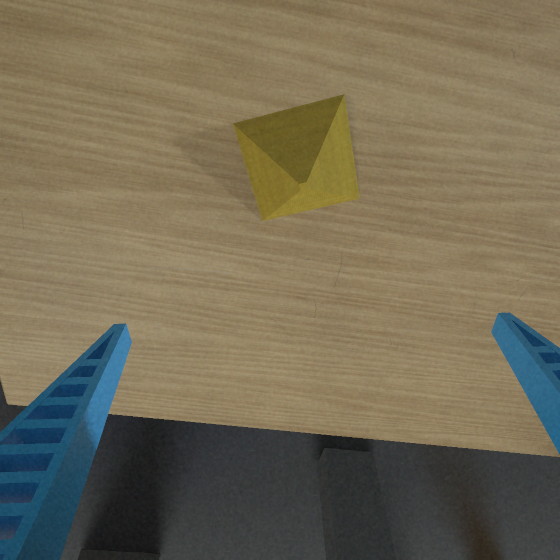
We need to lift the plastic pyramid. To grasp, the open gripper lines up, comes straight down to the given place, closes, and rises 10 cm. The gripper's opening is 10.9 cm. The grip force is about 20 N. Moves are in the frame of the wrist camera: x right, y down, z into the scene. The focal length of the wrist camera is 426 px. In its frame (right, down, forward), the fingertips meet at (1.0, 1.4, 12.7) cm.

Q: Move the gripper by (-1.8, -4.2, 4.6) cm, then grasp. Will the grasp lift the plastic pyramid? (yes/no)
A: no
